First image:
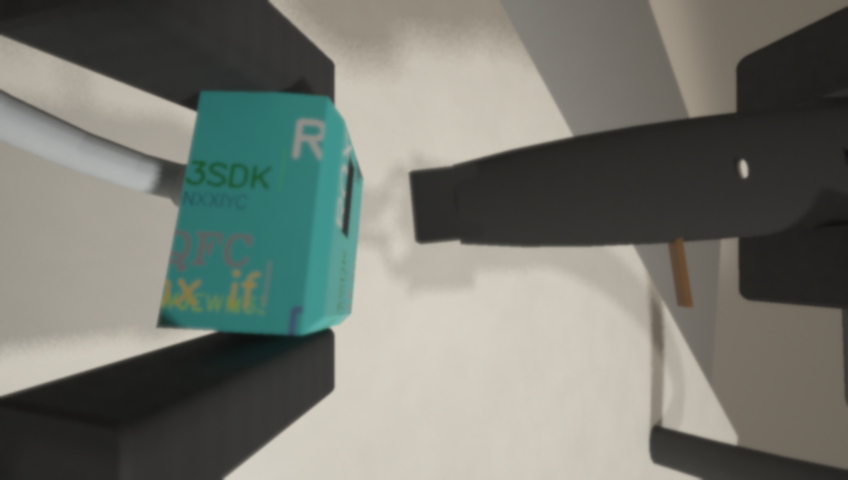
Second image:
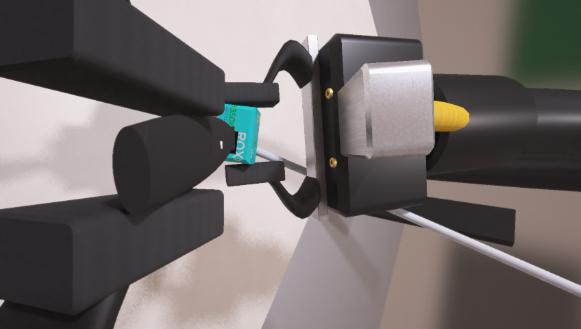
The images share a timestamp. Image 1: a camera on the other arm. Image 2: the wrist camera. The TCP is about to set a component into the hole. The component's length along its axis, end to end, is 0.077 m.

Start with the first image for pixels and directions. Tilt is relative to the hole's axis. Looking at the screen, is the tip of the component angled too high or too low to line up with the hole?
Too low
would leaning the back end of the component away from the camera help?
yes
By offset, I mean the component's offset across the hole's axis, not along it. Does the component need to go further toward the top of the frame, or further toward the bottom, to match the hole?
Further toward the top
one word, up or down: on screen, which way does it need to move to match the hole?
up
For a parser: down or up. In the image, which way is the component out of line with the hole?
down
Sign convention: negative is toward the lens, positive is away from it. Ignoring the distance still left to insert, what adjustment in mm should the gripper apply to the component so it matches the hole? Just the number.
2
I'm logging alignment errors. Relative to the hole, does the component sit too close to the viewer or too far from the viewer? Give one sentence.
It sits too close to the viewer.
